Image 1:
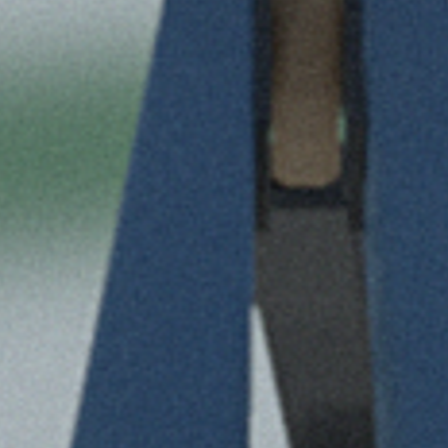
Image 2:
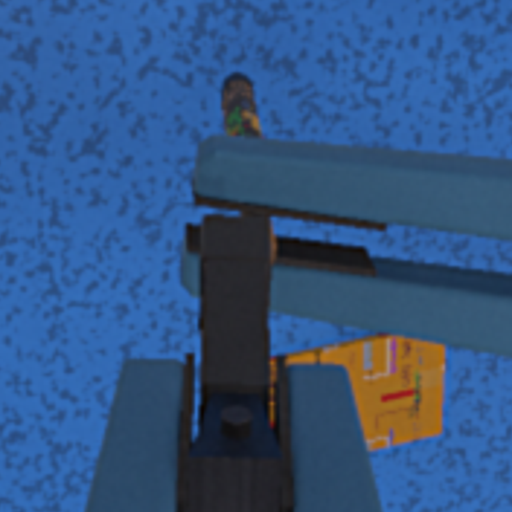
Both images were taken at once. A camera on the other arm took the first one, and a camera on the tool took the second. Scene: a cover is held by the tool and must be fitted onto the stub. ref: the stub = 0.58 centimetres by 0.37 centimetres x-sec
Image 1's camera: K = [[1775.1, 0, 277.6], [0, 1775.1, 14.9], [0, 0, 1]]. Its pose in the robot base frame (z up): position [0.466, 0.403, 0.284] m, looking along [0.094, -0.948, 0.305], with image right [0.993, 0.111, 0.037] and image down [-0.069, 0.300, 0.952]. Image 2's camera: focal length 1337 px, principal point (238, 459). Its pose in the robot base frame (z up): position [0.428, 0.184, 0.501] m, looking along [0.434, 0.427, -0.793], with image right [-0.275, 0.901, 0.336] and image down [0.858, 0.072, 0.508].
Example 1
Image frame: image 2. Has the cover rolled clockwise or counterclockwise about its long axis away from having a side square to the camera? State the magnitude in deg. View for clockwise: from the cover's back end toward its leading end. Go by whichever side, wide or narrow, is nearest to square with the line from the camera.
clockwise, 2 degrees
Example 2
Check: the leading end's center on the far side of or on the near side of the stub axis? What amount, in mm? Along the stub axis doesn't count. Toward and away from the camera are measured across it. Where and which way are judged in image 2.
near side, 2.0 mm
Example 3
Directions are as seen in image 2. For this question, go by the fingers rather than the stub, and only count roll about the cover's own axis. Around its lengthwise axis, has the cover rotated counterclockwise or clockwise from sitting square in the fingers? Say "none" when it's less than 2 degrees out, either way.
none
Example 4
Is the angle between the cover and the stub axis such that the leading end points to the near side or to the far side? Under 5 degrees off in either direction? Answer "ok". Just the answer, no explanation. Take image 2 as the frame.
near side
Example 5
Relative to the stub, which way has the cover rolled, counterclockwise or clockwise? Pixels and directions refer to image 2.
counterclockwise
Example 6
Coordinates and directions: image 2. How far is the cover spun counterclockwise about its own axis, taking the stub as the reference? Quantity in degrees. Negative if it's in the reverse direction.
7
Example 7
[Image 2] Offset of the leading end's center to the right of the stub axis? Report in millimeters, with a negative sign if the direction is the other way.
-3.5
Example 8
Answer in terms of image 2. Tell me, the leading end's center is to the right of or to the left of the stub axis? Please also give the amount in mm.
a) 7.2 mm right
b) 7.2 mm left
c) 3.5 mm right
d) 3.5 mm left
d
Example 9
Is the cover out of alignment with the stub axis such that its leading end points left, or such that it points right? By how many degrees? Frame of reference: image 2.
right, 3 degrees
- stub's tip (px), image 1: (305, 174)
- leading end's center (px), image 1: (293, 172)
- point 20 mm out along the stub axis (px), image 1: (303, 338)
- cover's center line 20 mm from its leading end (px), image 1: (323, 328)
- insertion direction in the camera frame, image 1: [0.00, -0.81, -0.59]
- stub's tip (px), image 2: (261, 255)
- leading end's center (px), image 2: (234, 252)
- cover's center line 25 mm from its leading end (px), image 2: (234, 348)
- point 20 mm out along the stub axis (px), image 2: (269, 307)
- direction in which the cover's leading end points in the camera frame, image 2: [0.00, -0.58, 0.81]
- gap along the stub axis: 3.2 mm
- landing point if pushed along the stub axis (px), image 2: (234, 244)
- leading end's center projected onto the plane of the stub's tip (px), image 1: (293, 145)
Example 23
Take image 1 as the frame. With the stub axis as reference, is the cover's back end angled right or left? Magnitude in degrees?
right, 8 degrees
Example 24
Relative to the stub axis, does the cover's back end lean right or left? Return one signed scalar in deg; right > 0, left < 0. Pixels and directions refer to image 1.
8
